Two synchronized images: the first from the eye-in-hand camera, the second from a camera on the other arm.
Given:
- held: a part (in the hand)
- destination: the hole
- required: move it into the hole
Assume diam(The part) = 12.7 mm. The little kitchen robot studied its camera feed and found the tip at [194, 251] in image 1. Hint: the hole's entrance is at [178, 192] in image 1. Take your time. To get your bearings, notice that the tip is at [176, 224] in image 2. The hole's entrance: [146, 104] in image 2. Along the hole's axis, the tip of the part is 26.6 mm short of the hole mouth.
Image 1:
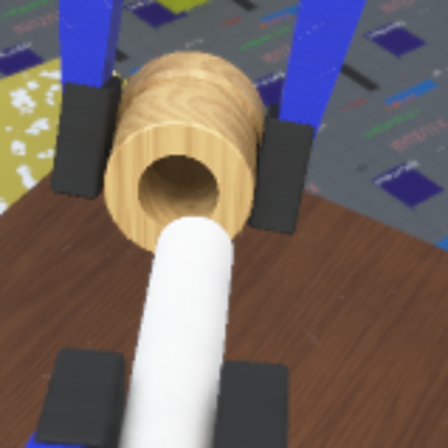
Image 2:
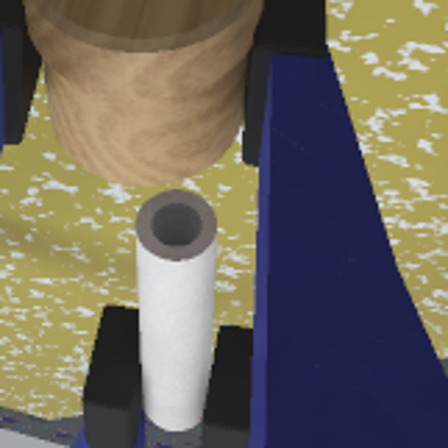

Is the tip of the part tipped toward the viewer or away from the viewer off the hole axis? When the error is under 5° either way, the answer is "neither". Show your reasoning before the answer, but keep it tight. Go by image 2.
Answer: Tip at [176, 224]
50 mm back along its center line: [176, 368]
If it were straight, that would be at [176, 368]
The difference has a component of 0.0 px toward the viewer
At about 5.16 px/mm, that's 0.0 / 5.16 = 0.0 mm
Its tail end leans asin(0.0 / 50) = 0° that way
Answer: neither
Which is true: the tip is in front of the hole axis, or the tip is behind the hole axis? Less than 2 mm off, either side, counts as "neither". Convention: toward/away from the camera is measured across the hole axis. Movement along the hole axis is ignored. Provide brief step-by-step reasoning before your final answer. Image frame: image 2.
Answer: Image 2: tip at [176, 224], hole at [146, 104]
Image 1: tip at [194, 251], hole at [178, 192]
Let g be the gap along the axis, d the offset away from image 2's camera, and s the offset to the right in image 2
s ≈ 4.1 mm
In image 2 it looks 18.6 mm out along the axis: 0.59 g - 0.81 d + 0.01 s = 18.6
In image 1 it looks 9.0 mm out along the axis: 0.44 g + 0.89 d + 0.07 s = 9.0
Solving: g = 26.7 mm, d = -3.4 mm
Answer: in front
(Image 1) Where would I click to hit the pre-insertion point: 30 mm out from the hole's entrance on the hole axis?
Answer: [164, 272]
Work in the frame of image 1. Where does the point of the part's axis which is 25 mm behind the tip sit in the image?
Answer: [183, 330]
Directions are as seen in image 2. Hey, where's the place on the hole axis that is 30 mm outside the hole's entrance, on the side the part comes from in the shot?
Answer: [149, 217]
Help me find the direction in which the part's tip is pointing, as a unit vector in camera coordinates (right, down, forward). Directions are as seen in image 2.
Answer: [0.01, -0.66, -0.75]
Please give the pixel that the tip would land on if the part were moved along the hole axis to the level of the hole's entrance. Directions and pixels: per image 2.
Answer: [176, 124]
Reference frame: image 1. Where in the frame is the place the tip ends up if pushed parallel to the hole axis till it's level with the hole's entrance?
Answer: [204, 181]
